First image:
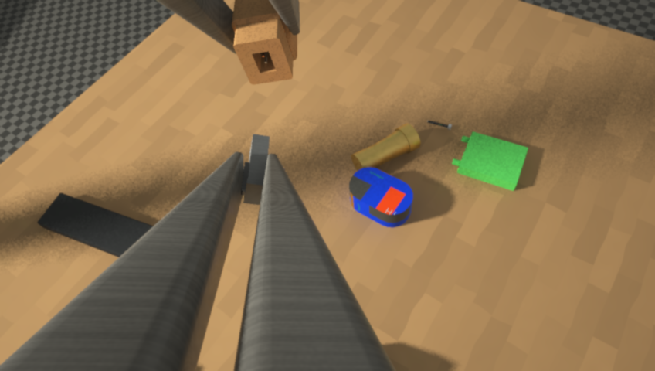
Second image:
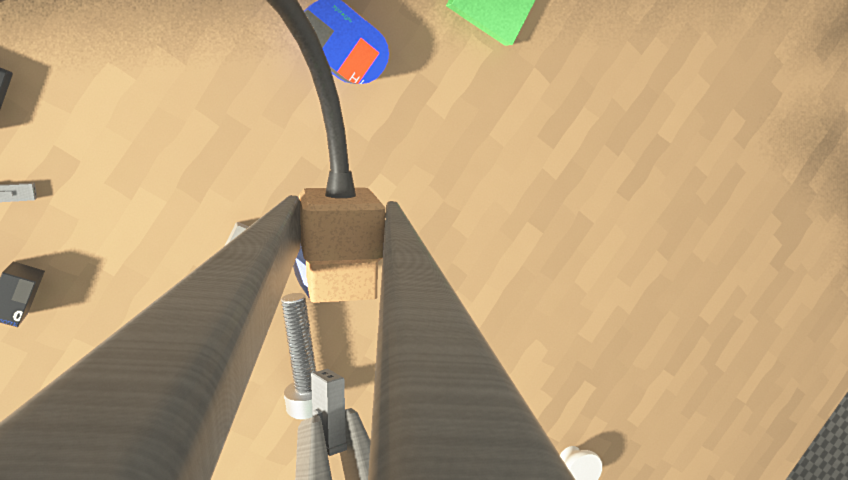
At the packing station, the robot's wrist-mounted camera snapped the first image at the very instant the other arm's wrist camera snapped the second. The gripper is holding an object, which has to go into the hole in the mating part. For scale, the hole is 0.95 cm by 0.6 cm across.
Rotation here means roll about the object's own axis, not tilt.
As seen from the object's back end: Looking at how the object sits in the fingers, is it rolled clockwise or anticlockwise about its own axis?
clockwise
